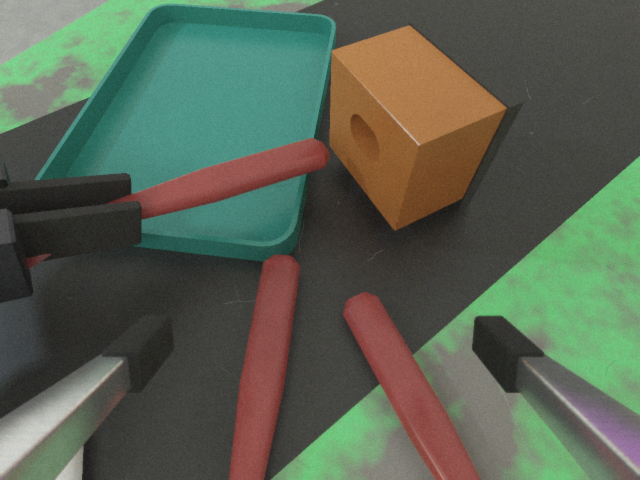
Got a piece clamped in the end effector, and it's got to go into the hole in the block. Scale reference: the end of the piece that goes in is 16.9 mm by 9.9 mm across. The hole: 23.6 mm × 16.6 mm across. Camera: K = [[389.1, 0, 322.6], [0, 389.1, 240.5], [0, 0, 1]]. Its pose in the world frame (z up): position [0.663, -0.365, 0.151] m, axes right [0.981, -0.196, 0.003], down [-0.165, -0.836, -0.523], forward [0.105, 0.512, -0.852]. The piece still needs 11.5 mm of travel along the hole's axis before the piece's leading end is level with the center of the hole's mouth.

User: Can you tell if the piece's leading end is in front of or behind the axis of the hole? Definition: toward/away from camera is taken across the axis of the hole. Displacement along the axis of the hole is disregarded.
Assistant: Behind
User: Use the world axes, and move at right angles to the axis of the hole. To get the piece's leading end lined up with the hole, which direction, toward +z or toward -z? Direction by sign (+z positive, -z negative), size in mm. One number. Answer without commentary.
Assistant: 15.2
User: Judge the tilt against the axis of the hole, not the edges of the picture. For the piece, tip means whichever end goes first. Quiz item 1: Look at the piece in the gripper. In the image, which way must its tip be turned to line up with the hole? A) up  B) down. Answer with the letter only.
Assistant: A
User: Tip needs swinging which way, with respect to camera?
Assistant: Toward the camera.
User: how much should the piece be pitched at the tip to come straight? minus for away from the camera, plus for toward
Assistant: +5°
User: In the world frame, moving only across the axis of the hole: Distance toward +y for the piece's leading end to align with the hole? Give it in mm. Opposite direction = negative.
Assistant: -14.1
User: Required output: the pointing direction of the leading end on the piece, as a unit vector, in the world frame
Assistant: [0.95, 0.29, -0.12]
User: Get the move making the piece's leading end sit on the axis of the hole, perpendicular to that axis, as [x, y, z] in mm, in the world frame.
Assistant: [4.4, -14.1, 15.2]
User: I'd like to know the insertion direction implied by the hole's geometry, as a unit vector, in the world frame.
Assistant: [0.95, 0.30, 0.00]
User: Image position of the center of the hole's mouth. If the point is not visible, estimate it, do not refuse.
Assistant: [364, 138]
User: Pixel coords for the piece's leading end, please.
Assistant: [324, 150]
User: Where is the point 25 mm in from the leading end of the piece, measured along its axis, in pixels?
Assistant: [276, 165]
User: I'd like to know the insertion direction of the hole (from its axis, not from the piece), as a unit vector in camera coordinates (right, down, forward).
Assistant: [0.88, -0.41, 0.25]
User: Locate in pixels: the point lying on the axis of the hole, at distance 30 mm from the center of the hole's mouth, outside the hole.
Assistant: [302, 162]
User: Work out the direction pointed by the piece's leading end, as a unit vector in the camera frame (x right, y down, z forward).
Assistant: [0.87, -0.34, 0.35]
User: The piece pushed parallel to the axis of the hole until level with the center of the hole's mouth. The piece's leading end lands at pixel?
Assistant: [345, 142]
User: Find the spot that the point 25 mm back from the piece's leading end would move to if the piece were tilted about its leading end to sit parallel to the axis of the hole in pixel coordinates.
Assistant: [276, 169]
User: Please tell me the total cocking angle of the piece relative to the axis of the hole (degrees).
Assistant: 7
